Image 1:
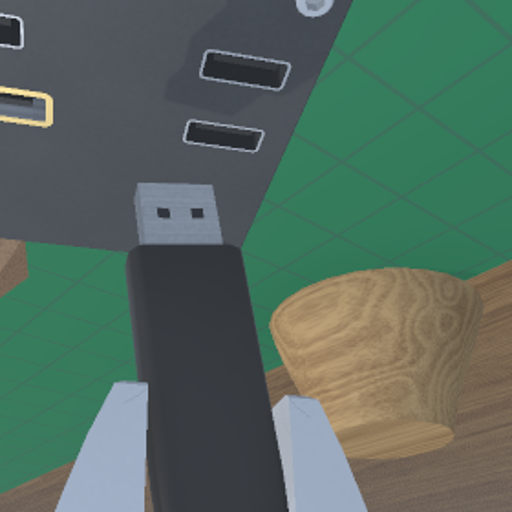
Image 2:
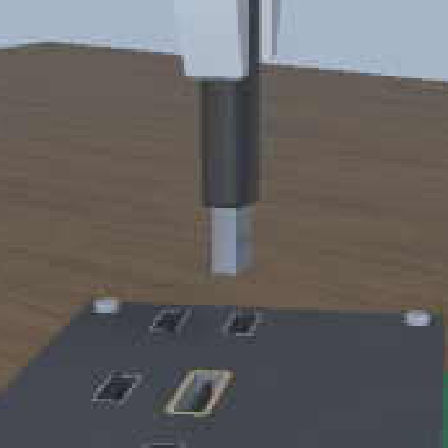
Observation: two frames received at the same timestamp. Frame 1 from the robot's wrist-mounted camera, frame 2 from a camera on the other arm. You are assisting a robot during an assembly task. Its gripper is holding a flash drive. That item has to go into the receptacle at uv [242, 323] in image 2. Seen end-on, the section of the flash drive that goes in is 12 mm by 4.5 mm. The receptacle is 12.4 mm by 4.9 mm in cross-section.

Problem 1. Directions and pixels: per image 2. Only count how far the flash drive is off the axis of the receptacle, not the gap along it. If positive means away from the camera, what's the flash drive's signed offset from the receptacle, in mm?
-8.1 mm
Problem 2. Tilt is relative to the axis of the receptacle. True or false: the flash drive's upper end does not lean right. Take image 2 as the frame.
false
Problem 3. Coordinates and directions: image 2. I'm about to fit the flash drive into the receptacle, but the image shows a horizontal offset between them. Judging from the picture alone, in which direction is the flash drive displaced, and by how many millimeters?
Left, 1.6 mm.
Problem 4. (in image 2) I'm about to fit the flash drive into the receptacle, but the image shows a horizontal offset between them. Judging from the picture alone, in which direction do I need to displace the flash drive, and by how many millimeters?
Right, 1.6 mm.
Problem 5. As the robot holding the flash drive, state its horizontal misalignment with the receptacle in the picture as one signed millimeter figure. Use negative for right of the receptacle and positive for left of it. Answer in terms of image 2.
+1.6 mm
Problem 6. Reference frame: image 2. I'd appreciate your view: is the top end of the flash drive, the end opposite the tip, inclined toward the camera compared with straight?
No
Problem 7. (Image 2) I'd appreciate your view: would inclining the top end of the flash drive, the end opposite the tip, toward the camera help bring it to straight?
Yes
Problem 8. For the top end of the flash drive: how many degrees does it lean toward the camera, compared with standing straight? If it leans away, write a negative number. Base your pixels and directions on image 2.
-8°
